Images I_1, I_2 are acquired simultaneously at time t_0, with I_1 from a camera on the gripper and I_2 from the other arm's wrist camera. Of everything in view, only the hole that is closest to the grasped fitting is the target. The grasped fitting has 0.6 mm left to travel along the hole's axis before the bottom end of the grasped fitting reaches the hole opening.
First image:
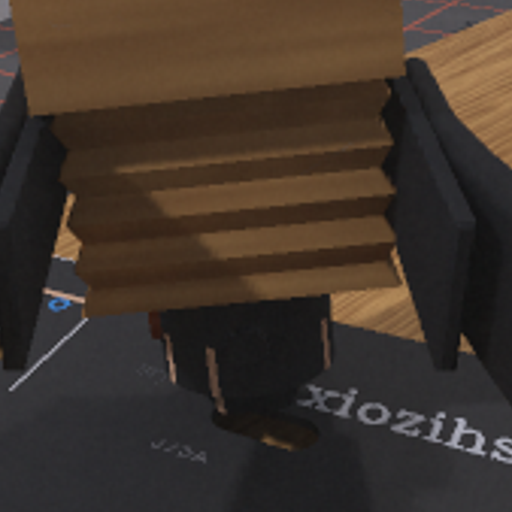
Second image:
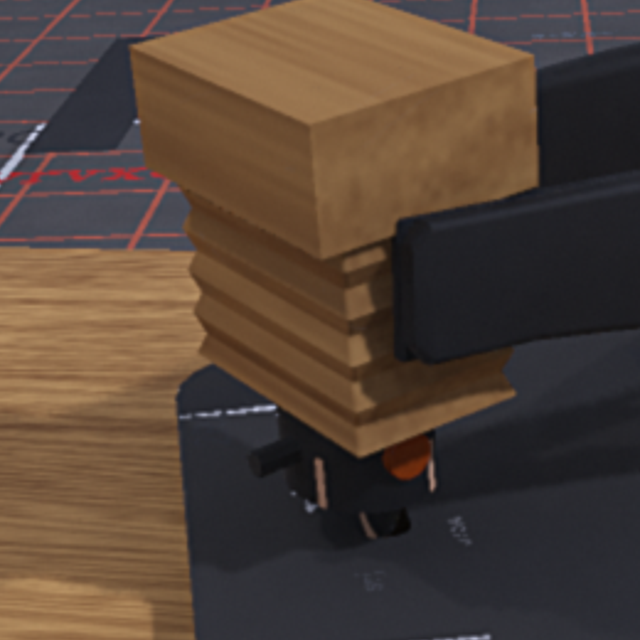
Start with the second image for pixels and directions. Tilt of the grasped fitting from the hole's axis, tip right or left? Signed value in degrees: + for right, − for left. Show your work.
Tip at [363, 519]
50 mm back along its center line: [335, 188]
If it were straight, that would be at [343, 177]
The difference has a component of 8.2 px left
At about 7.68 px/mm, that's 8.2 / 7.68 = 1.1 mm
Its upper end leans asin(1.1 / 50) = 1° that way, so its tip points right
Answer: +1
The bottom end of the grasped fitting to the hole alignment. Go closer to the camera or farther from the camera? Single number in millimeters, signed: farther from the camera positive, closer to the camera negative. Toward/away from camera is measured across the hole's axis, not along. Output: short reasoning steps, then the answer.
The second image: tip at [363, 519], hole at [383, 512]
The first image: tip at [254, 402], hole at [264, 424]
Let g be the gap along the axis, d the offset away from the second image's camera, and s the offset to the right in the second image
s ≈ -2.9 mm
In the second image it looks -0.9 mm out along the axis: 0.9 g + 0.44 d = -0.9
In the first image it looks -1.2 mm across the axis (right is positive): 0.85 d - 0.52 s = -1.2
Solving: g = 0.6 mm, d = -3.2 mm
Answer: +3.2
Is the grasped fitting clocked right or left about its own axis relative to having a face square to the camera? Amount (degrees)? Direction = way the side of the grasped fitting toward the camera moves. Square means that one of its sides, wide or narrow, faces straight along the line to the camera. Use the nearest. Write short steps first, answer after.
Across its tip, its midline runs from [349, 525] to [376, 514]
Square to the camera, that would run from [347, 521] to [379, 518]
So it's rolled about 32° right
Answer: Right, 32°
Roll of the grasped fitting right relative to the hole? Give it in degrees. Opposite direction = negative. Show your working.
Across its tip, its midline runs from [349, 525] to [376, 514]
Matched to the hole, that would run from [347, 521] to [379, 517]
So it's rolled about 28° right
Answer: +28
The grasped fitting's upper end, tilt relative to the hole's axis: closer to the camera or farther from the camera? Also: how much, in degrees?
Closer, 5°
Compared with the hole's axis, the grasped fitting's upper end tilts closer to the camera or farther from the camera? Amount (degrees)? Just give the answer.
Closer, 5°
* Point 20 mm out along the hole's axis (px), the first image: [259, 303]
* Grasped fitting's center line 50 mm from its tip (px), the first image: [217, 72]
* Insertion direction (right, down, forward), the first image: [0.06, 0.92, 0.38]
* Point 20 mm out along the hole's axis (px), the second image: [376, 382]
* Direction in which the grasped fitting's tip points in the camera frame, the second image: [0.09, 0.87, 0.48]
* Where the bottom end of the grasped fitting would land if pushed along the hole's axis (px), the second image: [363, 523]
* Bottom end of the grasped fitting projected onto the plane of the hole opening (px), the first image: [254, 405]
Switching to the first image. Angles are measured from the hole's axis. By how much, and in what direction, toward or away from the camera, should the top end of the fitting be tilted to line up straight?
4° toward the camera
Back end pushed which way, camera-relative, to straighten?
Toward the camera.
